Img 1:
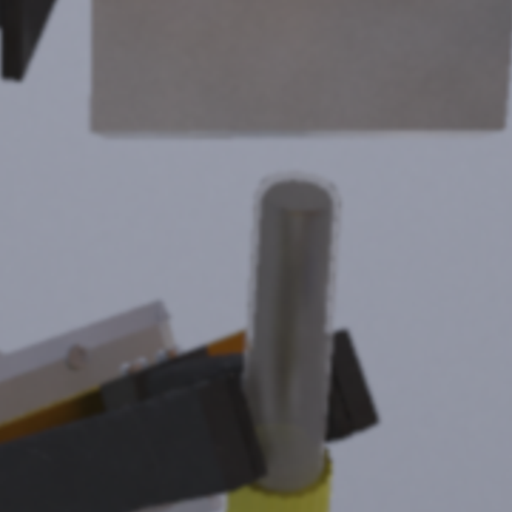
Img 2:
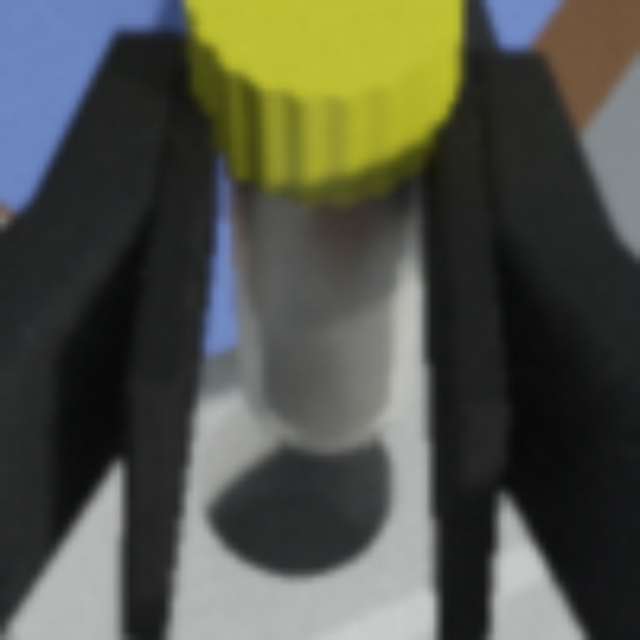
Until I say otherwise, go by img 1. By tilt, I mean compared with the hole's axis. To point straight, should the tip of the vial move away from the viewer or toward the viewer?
toward
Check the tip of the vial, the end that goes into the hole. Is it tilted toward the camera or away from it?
Away from it
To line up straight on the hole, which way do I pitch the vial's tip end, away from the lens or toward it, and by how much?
Toward the lens, 2°
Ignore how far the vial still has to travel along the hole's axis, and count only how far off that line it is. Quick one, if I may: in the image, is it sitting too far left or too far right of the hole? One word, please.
right
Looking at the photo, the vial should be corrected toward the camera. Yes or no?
No
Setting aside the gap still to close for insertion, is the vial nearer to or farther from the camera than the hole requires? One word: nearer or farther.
nearer
